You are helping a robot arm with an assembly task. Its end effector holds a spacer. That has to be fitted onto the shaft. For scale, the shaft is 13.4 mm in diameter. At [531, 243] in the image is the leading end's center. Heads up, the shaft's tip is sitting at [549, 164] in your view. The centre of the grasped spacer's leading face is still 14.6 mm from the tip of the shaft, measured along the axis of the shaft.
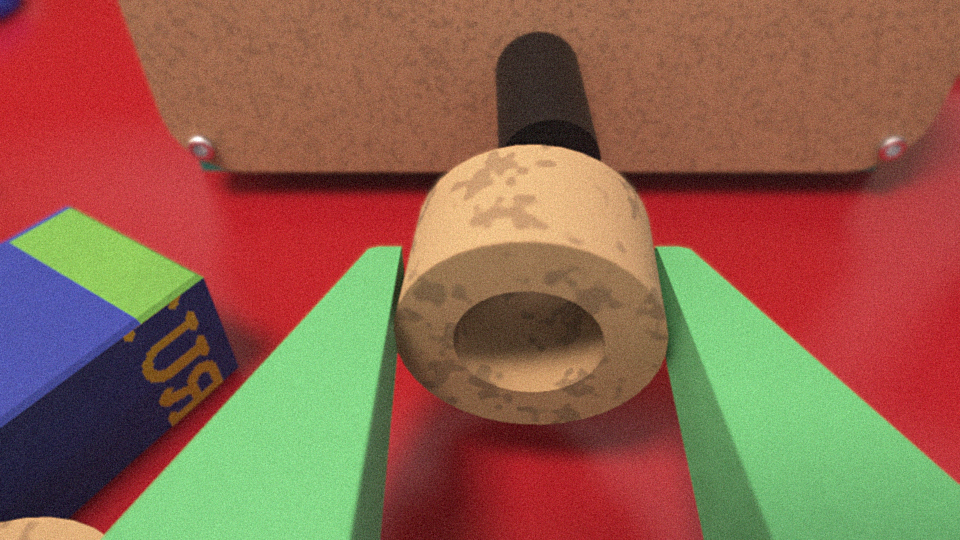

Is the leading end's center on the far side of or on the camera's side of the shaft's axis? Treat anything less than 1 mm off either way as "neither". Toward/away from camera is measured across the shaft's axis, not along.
neither
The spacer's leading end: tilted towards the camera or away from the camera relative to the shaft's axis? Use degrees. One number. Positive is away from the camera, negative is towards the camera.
1
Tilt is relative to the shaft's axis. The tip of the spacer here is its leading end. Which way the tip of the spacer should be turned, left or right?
It should be turned to the left.
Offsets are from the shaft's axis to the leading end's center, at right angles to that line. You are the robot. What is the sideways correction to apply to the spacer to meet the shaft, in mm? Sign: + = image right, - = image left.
+3.3 mm
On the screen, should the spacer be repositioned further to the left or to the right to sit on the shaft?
It should be repositioned further to the right.
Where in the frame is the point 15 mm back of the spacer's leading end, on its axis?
[528, 340]
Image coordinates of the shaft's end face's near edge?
[545, 120]
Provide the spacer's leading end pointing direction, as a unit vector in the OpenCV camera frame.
[0.08, -0.67, 0.73]
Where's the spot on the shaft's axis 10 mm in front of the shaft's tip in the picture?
[556, 211]
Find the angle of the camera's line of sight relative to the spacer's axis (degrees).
40°
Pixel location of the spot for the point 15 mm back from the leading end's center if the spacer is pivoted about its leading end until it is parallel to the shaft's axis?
[540, 340]
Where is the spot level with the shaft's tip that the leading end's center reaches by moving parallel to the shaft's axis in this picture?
[525, 171]
